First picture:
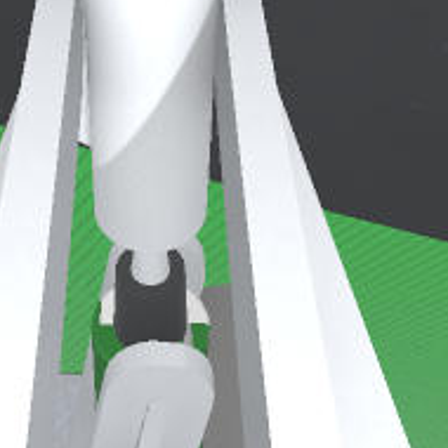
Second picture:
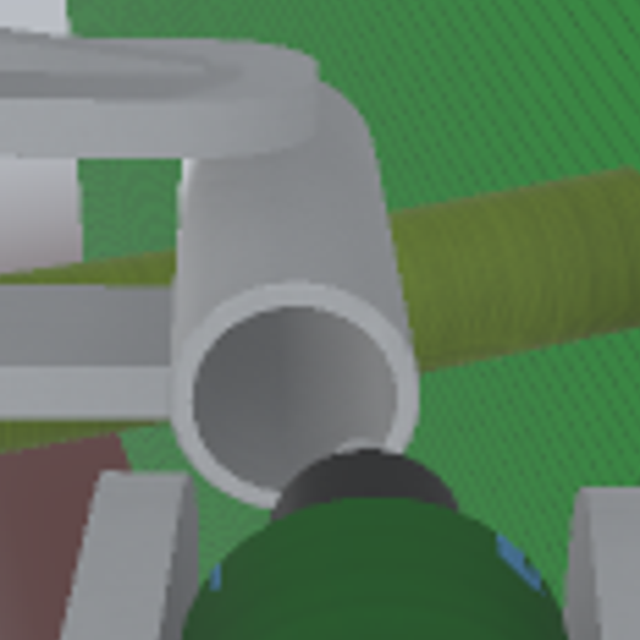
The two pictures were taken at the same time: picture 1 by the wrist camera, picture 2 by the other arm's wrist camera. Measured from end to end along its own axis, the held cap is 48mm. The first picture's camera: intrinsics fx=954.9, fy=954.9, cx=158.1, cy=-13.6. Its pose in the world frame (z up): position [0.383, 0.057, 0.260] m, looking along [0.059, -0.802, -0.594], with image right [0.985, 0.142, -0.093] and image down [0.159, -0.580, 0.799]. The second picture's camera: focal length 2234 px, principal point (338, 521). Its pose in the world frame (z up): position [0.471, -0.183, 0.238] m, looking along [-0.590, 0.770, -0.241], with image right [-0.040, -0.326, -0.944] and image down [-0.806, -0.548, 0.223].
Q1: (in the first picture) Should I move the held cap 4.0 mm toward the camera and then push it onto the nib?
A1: No. That move goes the wrong way. Move the held cap 4.0 mm away from the camera. Then push it straight on.
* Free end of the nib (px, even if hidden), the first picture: (150, 229)
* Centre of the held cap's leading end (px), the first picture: (150, 207)
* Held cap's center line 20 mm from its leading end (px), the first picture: (150, 106)
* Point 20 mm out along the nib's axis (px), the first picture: (150, 134)
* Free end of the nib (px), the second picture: (362, 466)
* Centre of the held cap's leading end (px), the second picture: (294, 401)
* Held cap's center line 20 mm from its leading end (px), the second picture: (287, 288)
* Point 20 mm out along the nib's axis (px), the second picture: (354, 338)
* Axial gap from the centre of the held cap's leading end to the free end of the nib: 9.4 mm
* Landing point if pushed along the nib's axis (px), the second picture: (294, 466)
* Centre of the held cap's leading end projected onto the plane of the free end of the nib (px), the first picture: (150, 251)

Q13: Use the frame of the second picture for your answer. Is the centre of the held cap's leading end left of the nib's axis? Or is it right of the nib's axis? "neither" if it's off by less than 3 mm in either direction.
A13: Left

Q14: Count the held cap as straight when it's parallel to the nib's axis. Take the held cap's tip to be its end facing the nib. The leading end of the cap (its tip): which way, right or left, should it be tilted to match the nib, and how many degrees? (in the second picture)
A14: Left, 2°
